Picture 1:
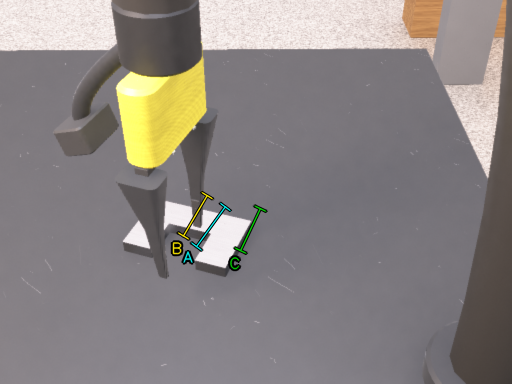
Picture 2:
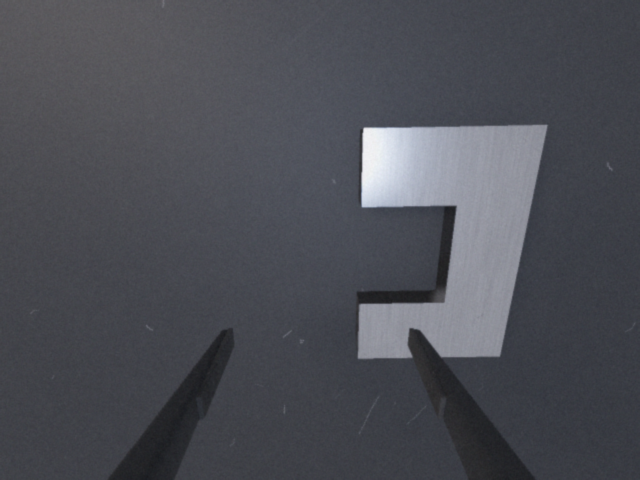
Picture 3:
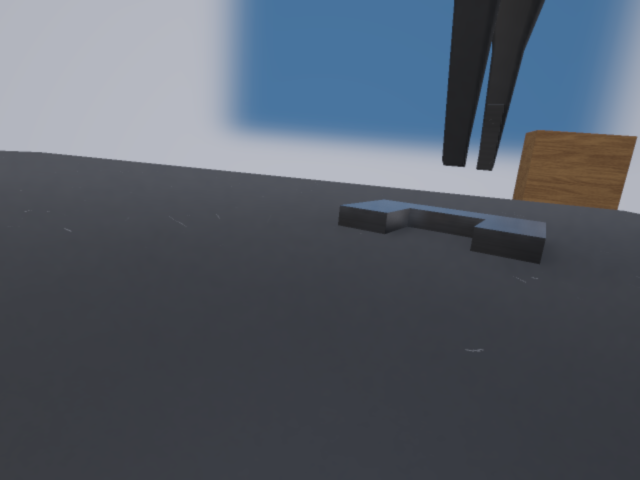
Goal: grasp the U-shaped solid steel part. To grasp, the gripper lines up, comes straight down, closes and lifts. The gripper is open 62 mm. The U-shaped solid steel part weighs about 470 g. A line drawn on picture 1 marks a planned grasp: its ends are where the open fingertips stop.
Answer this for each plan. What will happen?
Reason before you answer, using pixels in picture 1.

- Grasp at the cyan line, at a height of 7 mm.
Open fingertips: (196, 246) and (225, 206)
Way in: clear.
The fingers overlap it by 5 mm from their tips.
Width at the pads: 29 mm
Once gripped, the pads press on it head-on.
Weight: about 470 g
Center of mass: (190, 232), 21 mm horizontally from the middle of where it's gripped
The pads can hold that.
Answer: It's held firmly, and lifts cleanly.
